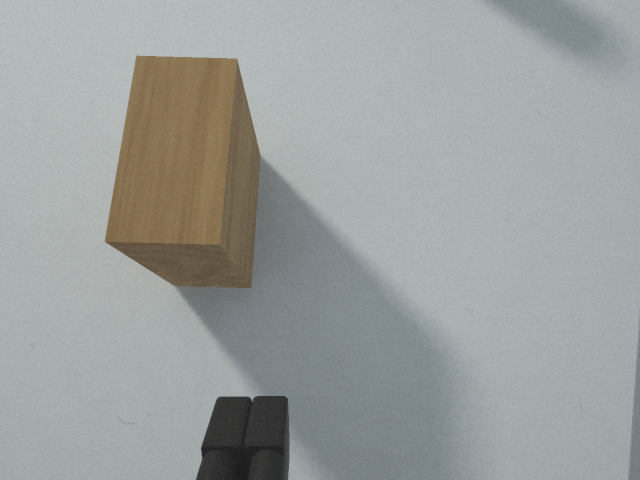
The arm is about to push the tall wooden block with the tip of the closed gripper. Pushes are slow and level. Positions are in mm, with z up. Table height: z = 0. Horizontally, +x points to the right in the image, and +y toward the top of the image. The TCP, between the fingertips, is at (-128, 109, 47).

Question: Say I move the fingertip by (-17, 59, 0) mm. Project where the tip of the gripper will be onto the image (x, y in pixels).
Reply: (209, 238)

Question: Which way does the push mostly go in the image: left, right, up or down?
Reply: up

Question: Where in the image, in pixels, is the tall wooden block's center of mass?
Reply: (201, 187)

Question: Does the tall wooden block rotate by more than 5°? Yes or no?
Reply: No

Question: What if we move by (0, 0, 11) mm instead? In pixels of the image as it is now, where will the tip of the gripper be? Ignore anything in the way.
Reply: (250, 432)

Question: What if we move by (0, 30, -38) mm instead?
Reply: (269, 336)

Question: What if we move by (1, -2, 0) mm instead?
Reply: (255, 433)

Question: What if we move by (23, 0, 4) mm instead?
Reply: (330, 429)
